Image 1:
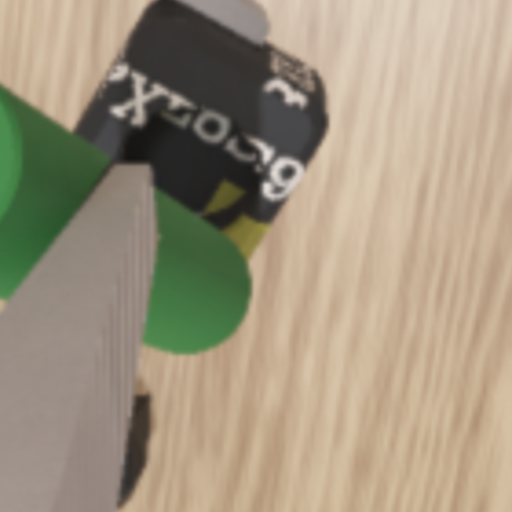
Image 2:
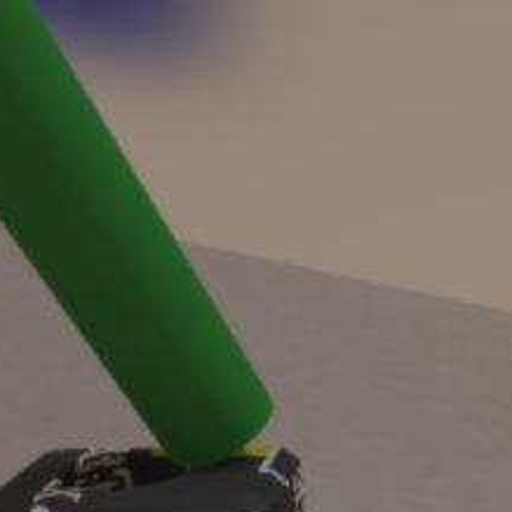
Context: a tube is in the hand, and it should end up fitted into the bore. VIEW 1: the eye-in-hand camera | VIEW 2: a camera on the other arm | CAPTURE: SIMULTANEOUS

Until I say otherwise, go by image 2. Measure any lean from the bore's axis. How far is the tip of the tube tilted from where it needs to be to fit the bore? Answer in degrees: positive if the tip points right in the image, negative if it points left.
+23°
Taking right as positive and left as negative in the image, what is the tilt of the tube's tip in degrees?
23°
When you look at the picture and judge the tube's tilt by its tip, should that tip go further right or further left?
The tip should go further left.
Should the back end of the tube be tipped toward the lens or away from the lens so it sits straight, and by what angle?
Away from the lens, 17°
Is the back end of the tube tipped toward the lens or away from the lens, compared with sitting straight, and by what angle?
Toward the lens, 17°
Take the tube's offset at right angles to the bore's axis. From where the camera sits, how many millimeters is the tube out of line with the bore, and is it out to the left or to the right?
15.0 mm, to the right
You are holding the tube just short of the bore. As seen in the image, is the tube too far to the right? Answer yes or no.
Yes
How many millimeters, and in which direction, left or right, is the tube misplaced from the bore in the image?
15.0 mm, right
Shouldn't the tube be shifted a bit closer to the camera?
Yes
